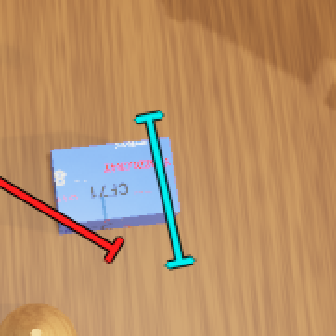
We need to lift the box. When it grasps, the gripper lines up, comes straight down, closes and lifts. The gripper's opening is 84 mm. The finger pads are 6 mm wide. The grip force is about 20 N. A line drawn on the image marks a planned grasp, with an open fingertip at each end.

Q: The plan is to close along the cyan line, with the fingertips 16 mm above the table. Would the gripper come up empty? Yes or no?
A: No
